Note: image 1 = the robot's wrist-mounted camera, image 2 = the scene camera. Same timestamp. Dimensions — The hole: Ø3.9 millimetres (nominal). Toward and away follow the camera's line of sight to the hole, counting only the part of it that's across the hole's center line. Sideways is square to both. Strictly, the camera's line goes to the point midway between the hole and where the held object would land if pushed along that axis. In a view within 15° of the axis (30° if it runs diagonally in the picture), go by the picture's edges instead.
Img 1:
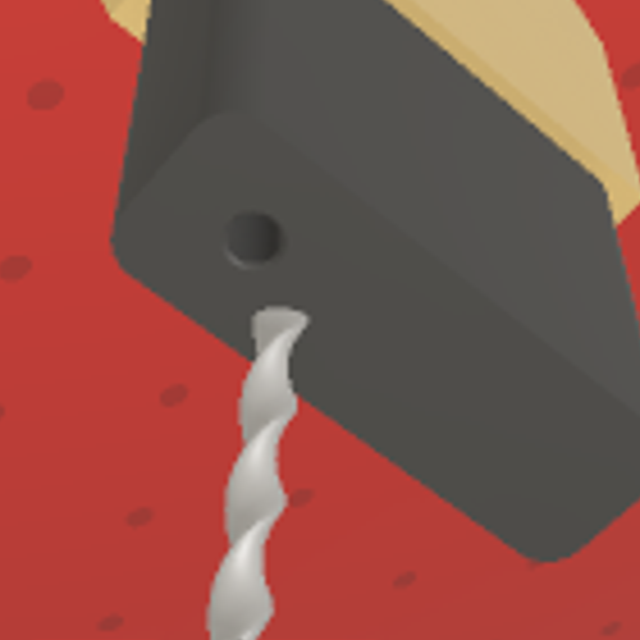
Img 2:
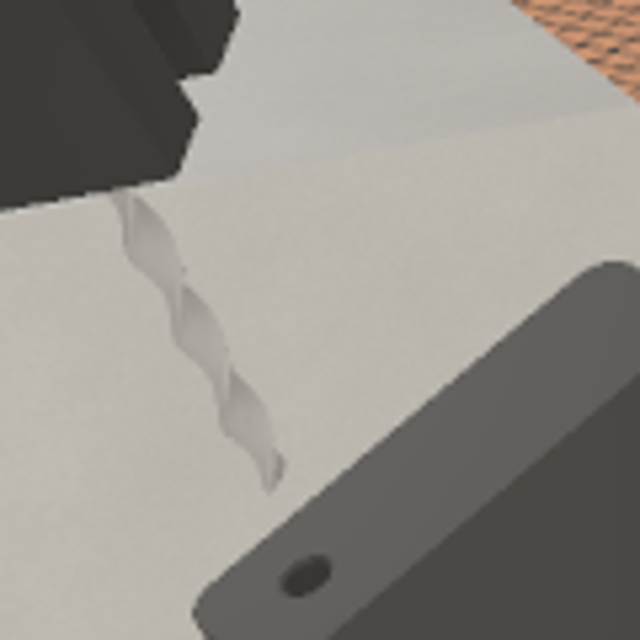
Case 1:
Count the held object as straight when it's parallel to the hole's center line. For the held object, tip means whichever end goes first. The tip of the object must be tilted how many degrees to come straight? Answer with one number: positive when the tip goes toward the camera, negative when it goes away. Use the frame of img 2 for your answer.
+6.7°

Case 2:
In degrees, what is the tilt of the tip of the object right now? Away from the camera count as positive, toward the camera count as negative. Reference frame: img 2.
+6.7°

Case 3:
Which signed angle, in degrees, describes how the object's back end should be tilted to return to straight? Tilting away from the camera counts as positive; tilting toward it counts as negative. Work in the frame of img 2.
+6.7°

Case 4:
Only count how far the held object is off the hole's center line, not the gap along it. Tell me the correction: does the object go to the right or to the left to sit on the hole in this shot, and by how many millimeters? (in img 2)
To the left, 2.0 millimeters

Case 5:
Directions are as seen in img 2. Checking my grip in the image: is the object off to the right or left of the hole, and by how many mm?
Right, 2.0 mm

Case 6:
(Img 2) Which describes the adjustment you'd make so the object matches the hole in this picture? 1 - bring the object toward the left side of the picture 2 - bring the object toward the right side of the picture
1

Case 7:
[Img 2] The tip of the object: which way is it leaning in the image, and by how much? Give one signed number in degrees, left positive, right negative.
2.4°

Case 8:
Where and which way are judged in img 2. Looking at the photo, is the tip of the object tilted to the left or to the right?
To the left.

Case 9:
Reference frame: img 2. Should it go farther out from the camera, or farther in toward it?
Farther in toward the camera, 1.0 mm.
